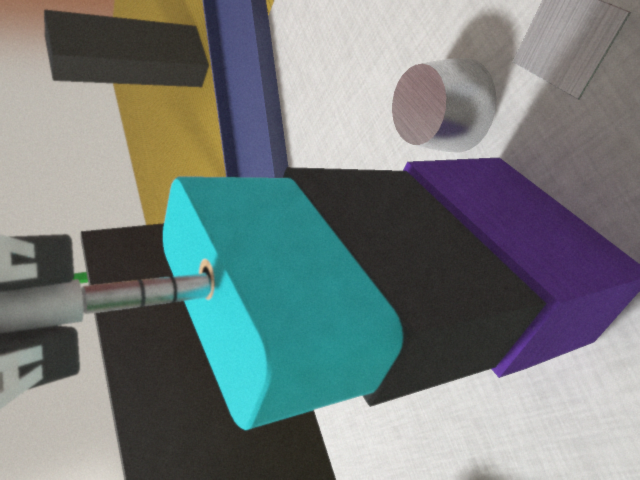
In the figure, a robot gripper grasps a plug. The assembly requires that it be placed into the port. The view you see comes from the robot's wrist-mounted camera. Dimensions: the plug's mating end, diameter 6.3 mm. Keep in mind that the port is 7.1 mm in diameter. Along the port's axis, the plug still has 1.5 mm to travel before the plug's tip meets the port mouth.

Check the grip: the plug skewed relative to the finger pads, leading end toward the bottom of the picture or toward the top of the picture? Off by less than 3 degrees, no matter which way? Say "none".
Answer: none
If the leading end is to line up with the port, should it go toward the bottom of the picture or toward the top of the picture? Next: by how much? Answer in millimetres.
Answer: 1.5 mm up
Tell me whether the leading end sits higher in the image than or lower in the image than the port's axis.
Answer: lower
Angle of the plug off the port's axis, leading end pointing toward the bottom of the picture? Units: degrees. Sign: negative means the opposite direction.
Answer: -0.6
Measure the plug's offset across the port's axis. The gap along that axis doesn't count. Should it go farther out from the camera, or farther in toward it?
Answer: Farther out from the camera, 4.9 mm.
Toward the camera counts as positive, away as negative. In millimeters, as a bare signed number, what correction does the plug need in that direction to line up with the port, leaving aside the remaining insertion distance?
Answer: -4.9
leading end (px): (208, 284)
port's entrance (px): (206, 279)
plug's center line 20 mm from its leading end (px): (126, 294)
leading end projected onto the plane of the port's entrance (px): (213, 284)
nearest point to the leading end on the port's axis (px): (201, 279)
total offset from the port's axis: 5.1 mm
